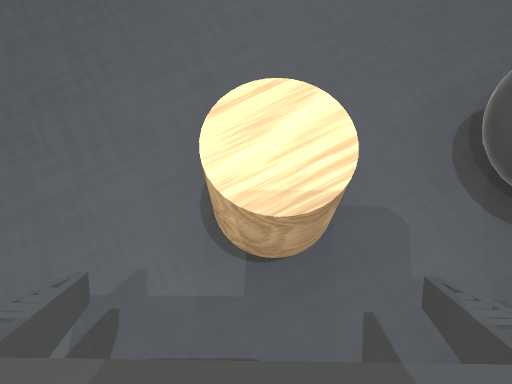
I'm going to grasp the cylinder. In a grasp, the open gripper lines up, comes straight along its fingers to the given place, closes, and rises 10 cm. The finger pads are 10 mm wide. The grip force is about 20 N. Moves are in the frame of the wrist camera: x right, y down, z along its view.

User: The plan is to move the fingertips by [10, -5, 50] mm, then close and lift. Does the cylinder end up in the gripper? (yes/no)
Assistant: no

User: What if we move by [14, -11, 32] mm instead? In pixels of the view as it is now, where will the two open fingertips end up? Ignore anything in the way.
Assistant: [158, 240] and [425, 244]

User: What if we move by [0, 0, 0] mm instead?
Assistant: [89, 287] and [422, 291]

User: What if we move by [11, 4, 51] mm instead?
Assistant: [160, 268] and [399, 271]
